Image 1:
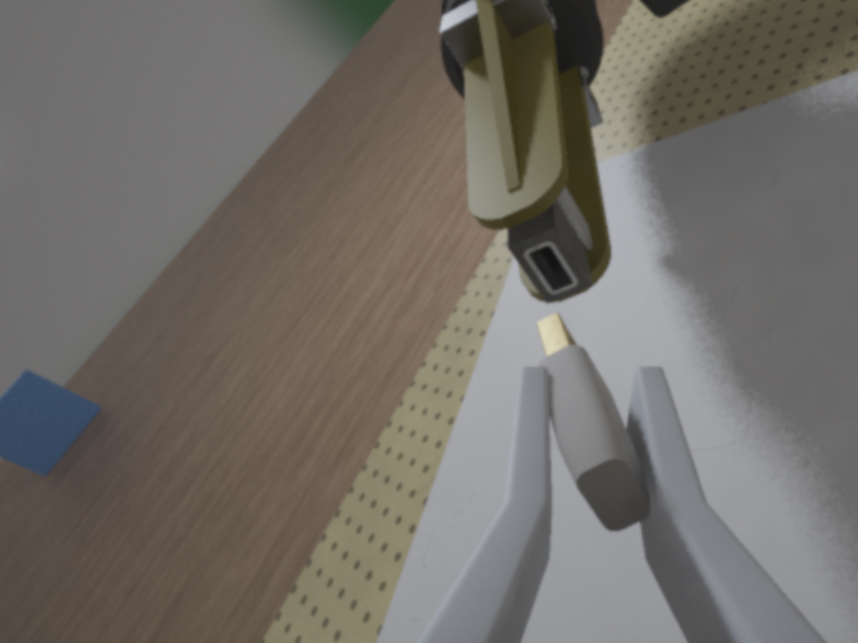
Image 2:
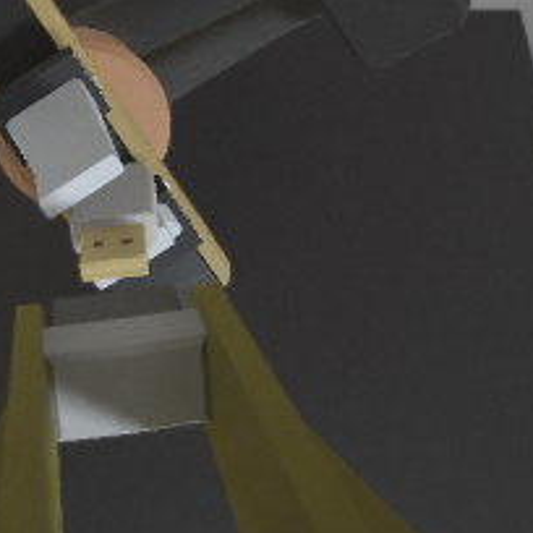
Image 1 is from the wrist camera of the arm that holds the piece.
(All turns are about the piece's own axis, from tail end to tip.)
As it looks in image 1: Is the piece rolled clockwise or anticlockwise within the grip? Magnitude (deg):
Anticlockwise, 26°
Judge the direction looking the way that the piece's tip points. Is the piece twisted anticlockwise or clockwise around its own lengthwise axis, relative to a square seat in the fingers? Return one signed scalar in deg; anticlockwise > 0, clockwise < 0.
26
